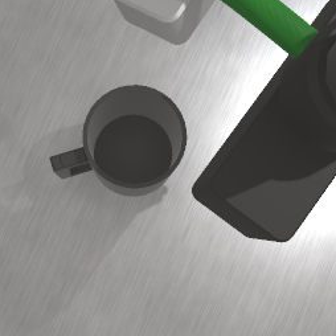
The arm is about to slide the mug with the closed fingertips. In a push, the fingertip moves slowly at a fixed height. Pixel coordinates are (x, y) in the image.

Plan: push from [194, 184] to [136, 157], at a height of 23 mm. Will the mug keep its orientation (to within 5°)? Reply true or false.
true
